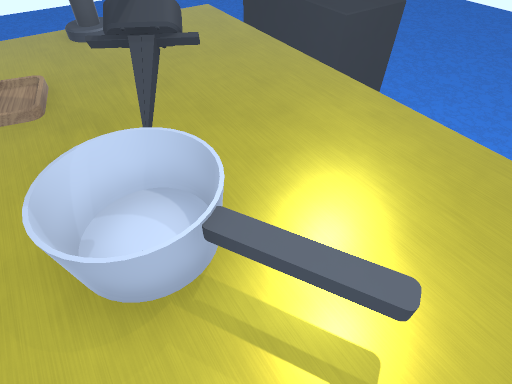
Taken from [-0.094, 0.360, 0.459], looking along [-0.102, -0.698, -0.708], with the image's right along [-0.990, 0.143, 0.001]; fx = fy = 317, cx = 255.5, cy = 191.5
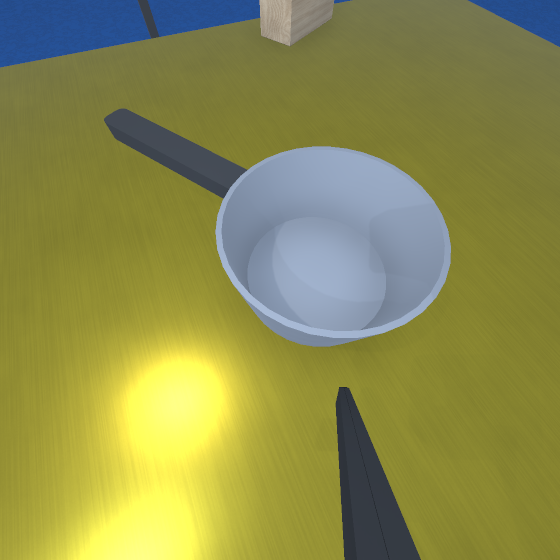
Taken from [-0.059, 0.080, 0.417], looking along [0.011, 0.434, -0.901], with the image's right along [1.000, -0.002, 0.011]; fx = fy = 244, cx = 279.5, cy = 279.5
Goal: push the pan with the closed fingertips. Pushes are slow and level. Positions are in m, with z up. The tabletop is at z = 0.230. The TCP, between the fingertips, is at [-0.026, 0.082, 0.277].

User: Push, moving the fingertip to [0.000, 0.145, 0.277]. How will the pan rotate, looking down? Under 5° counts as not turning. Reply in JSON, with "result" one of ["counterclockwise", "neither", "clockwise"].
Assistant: {"result": "counterclockwise"}

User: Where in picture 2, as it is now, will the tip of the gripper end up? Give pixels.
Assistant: [370, 284]

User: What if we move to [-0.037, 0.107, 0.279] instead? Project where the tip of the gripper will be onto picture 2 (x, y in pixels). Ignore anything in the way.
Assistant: [317, 343]

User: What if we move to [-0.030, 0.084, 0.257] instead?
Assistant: [325, 390]

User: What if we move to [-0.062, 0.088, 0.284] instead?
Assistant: [271, 381]

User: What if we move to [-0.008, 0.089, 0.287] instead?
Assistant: [379, 378]

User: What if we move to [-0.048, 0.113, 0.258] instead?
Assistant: [294, 341]

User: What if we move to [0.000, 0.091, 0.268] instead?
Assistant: [380, 376]
